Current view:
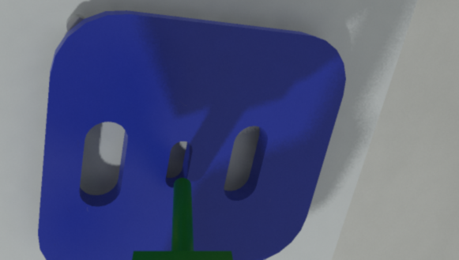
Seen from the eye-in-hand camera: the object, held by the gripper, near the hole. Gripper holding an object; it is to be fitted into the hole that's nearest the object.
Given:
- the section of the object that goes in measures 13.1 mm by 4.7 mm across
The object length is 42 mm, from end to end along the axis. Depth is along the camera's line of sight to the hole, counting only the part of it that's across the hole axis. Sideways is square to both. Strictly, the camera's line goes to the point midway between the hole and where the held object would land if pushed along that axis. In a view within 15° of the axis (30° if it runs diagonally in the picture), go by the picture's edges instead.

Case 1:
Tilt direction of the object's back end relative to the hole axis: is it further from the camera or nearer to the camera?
Nearer
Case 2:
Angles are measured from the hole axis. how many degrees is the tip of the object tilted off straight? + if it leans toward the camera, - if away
-9°
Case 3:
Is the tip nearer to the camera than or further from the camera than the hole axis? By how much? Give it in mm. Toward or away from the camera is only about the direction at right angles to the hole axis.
Further, 4.6 mm
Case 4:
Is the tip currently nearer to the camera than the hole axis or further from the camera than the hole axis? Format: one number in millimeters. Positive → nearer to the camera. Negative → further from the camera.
-4.6
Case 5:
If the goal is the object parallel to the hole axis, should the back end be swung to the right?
Yes
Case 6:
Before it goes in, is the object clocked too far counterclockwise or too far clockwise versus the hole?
counterclockwise
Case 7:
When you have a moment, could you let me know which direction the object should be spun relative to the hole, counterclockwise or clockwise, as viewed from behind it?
Clockwise
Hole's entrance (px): (179, 165)
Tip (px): (182, 198)
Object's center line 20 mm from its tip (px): (182, 253)
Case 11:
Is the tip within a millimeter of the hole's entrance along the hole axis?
No
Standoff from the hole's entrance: 7.6 mm
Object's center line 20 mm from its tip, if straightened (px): (208, 254)
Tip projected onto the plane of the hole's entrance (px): (174, 182)
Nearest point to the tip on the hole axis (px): (187, 180)
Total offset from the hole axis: 5.6 mm
